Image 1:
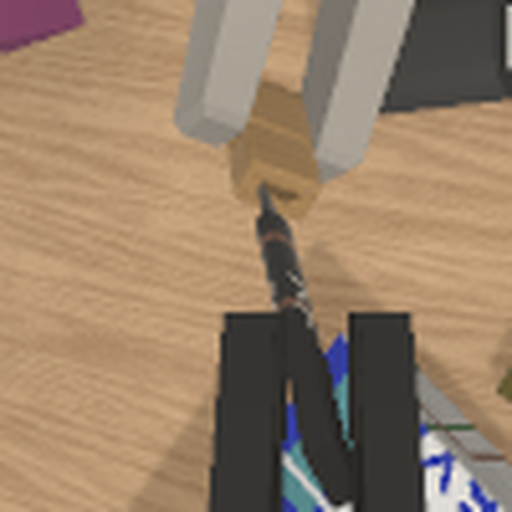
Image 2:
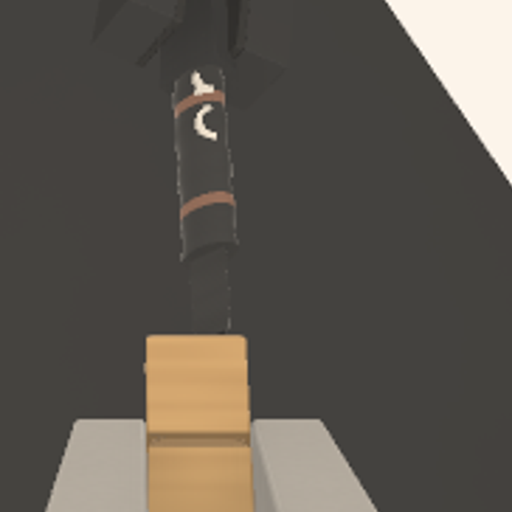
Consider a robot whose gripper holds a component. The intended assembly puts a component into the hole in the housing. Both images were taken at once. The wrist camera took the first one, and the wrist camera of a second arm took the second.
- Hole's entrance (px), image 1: [278, 193]
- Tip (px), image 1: [264, 193]
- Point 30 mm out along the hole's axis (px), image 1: [305, 346]
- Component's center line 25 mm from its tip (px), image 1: [294, 316]
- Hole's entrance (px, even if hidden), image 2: [195, 349]
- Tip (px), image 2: [215, 336]
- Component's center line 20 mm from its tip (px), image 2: [203, 158]
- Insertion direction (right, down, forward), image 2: [0.00, 0.68, -0.73]
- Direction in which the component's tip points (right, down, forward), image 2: [0.03, 0.70, -0.71]
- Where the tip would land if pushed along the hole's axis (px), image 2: [215, 349]
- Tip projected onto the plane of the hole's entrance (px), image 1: [263, 187]
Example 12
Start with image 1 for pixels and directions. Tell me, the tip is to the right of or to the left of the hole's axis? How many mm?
Left, 1.6 mm
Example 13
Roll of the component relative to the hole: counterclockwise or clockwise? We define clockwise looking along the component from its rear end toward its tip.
Clockwise
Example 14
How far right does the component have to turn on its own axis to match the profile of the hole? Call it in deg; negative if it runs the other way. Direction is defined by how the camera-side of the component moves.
-41
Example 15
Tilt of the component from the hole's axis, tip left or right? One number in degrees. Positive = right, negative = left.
-2
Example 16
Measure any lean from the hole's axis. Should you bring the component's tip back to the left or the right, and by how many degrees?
The right, 2°
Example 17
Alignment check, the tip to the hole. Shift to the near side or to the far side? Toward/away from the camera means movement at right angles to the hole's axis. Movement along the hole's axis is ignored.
Far side
